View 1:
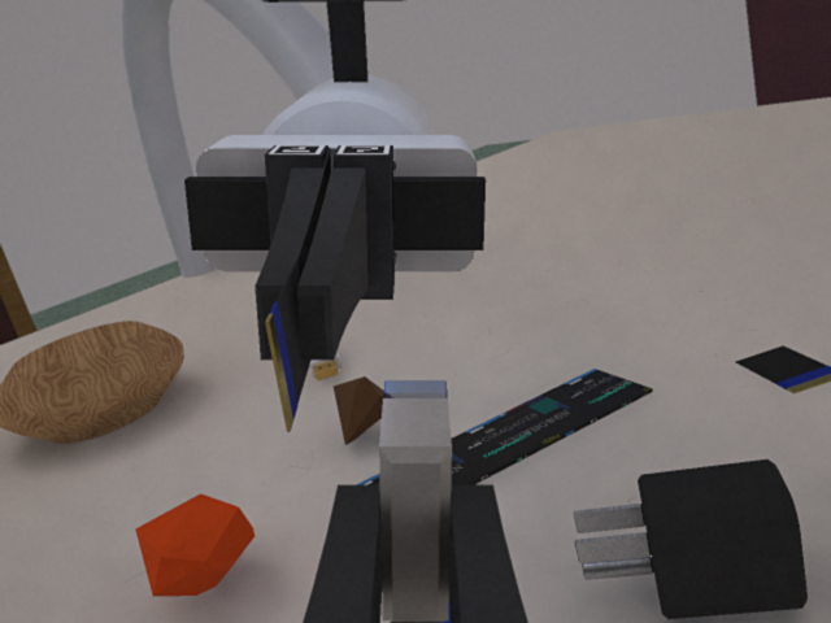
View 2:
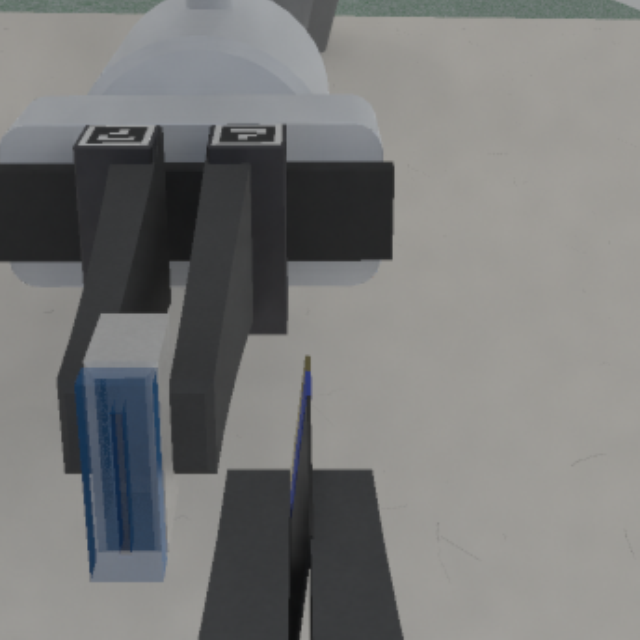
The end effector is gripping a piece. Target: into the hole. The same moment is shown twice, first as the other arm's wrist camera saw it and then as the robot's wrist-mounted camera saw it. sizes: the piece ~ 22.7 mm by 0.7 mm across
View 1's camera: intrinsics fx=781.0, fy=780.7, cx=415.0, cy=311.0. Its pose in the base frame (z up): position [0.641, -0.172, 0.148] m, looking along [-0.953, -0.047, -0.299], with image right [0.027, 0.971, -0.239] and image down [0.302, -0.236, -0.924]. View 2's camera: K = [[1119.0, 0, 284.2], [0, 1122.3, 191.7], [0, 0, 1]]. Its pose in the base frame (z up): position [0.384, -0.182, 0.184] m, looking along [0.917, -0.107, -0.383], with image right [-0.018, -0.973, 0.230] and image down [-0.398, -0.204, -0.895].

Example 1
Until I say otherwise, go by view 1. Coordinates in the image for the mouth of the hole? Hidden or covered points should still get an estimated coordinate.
(415, 460)

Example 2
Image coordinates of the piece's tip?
(278, 378)

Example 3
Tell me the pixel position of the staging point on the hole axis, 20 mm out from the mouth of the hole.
(415, 408)

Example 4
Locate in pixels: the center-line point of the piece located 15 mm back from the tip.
(290, 345)

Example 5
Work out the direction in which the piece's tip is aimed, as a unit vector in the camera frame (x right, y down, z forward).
[0.00, 0.36, -0.93]

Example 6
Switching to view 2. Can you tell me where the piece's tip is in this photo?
(298, 432)

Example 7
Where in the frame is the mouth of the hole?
(120, 487)

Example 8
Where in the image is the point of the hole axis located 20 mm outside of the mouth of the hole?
(96, 581)

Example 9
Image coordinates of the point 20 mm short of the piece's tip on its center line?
(298, 526)

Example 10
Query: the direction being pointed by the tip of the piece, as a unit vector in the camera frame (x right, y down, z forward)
[0.01, -0.34, 0.94]

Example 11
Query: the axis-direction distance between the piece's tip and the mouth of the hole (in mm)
7.0 mm

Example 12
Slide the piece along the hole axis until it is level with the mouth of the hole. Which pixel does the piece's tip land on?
(298, 404)

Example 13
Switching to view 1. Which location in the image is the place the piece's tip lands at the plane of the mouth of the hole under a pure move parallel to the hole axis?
(271, 396)

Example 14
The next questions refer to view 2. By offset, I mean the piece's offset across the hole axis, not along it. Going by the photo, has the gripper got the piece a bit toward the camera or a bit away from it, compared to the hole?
A bit toward the camera, 16.8 mm.

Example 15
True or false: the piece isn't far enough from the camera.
True

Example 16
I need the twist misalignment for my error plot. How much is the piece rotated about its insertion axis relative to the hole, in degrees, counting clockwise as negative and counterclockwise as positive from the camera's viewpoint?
-6°

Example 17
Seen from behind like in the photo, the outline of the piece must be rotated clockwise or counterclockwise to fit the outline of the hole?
counterclockwise

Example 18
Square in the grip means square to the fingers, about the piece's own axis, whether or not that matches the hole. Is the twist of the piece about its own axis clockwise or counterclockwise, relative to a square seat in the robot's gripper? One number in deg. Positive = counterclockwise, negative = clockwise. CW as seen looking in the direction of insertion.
-6
